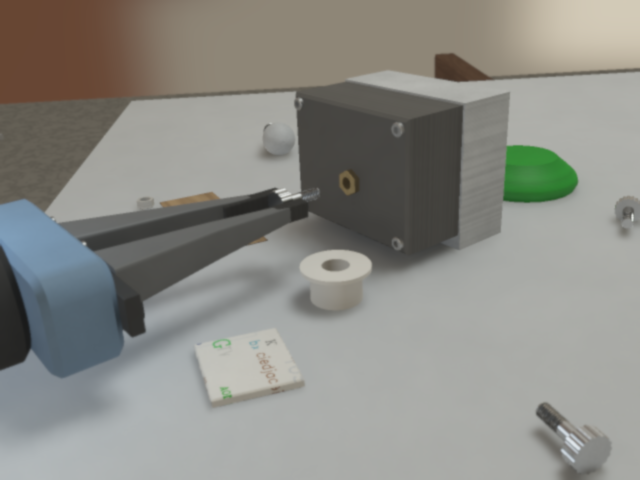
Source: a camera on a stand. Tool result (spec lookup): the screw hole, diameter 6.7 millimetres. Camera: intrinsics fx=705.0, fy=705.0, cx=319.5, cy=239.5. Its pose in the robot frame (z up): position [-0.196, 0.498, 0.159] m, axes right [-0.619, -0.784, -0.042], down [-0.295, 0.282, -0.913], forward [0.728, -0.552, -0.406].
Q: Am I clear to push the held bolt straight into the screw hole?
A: Yes. It's lined up and straight, so guide it straight in.

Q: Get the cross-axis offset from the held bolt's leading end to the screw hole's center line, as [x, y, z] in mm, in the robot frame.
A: [0.2, 0.0, 0.1]

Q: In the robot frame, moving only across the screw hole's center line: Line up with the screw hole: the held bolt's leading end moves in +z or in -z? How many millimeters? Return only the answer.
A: +z, 0.1 mm

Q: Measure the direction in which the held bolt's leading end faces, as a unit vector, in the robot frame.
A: [0.00, -1.00, 0.00]
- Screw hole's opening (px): (346, 183)
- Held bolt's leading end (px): (316, 192)
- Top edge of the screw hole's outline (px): (344, 177)
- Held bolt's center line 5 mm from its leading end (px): (308, 195)
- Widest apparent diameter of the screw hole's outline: 13 px
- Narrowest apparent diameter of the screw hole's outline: 8 px
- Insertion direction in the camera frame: [0.78, -0.28, 0.55]
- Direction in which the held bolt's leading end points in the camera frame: [0.79, -0.28, 0.55]
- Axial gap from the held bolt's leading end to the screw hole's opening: 19.6 mm
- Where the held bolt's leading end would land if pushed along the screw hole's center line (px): (346, 183)
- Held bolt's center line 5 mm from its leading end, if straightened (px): (309, 195)
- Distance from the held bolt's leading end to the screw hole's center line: 0.3 mm
